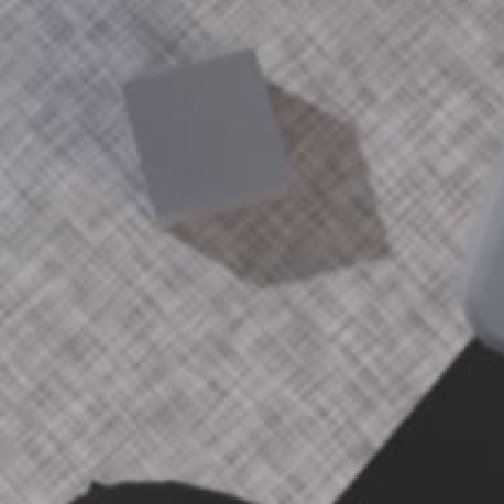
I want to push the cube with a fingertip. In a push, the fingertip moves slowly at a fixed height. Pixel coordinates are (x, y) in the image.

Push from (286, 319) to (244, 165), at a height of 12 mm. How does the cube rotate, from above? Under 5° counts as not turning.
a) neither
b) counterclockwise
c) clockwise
b
